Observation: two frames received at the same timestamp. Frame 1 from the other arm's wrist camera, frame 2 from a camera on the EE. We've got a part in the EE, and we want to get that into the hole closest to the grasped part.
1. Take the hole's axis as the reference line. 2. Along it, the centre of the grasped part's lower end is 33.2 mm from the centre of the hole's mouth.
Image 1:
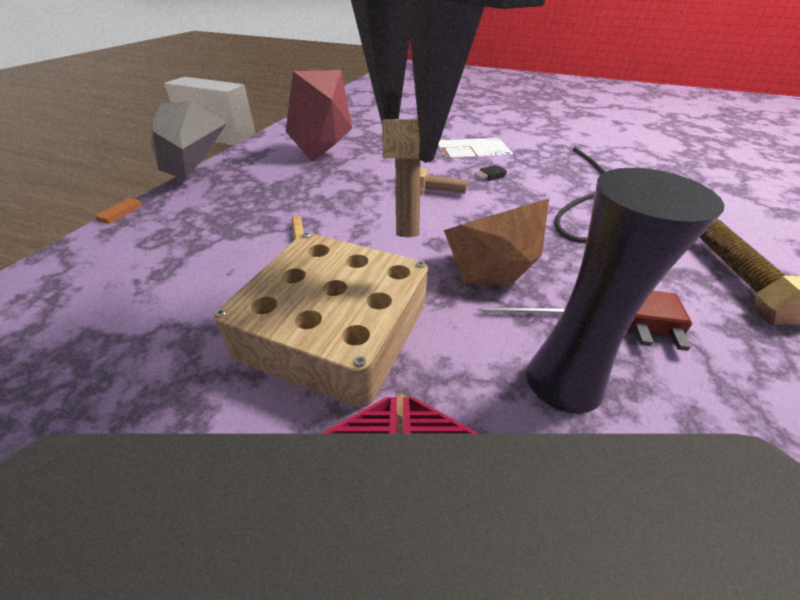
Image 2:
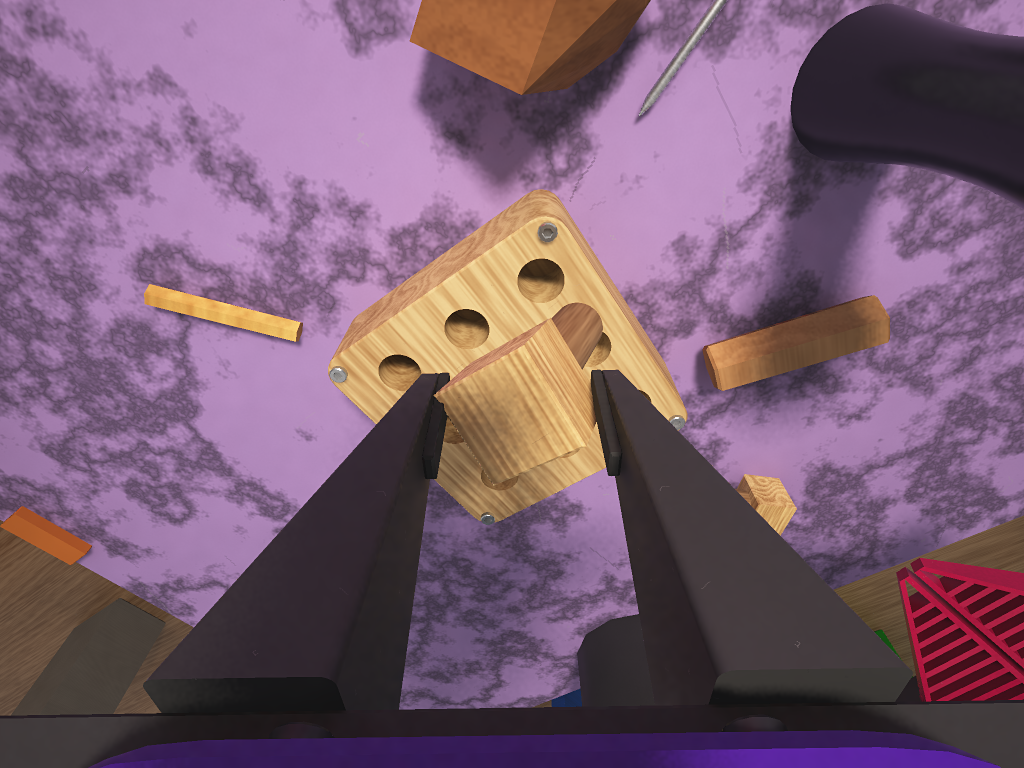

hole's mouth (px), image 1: [398, 272]
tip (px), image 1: [407, 234]
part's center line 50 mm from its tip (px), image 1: [407, 142]
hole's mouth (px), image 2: [540, 281]
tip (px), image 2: [577, 327]
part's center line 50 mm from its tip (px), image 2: [524, 397]
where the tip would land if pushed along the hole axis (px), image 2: [567, 280]
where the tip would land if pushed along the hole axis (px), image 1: [406, 279]

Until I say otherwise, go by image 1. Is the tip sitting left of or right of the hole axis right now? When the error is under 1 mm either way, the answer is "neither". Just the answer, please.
right

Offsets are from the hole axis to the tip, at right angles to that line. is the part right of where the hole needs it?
yes

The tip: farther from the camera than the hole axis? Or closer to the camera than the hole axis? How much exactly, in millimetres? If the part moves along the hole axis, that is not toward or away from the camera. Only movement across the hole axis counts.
closer, 7 mm

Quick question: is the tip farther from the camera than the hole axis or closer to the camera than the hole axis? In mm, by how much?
closer, 7 mm

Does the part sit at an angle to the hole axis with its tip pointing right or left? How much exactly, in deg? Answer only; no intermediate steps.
right, 1°

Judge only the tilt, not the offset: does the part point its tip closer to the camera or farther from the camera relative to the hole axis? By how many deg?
closer, 21°

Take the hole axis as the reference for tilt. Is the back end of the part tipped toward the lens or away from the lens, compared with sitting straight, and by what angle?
Away from the lens, 21°

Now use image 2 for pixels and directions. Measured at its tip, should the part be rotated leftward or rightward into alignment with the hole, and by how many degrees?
Leftward, 16°

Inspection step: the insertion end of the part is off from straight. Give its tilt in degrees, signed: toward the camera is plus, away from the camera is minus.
-14°
